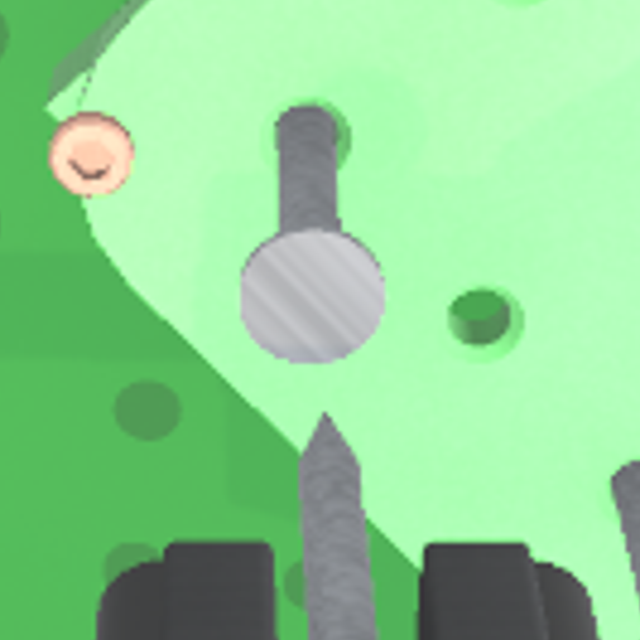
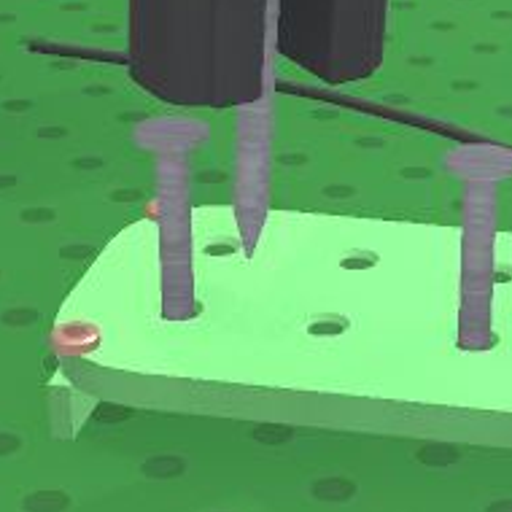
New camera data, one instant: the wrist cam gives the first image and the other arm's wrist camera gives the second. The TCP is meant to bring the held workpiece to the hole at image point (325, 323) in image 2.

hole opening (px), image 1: (479, 323)
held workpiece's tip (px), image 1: (324, 416)
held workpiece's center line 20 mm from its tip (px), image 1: (338, 583)
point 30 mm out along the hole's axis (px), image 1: (514, 530)
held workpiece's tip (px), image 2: (248, 257)
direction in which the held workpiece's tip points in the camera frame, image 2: [-0.11, 0.87, 0.47]
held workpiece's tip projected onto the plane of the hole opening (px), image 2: (250, 351)
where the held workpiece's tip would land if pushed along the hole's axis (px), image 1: (320, 330)

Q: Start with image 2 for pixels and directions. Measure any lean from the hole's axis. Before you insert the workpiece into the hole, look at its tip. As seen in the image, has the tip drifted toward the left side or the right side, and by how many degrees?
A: The left side, 3 degrees

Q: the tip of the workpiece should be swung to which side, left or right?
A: right

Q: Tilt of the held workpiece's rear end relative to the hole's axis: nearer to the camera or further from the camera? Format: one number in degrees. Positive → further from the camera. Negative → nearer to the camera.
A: -2

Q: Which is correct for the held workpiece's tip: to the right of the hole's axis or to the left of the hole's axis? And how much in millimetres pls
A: left, 9.8 mm

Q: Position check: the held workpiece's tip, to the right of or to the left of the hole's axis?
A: left

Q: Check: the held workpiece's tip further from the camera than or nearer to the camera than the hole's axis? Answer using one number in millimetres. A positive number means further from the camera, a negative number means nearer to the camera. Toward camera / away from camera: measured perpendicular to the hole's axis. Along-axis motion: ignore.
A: -7.3

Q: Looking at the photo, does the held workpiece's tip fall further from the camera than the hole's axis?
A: no

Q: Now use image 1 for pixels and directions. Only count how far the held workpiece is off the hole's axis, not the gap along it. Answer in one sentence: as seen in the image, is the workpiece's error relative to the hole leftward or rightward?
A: Its error is leftward.

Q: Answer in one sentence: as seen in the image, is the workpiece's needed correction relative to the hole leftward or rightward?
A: Its needed correction is rightward.
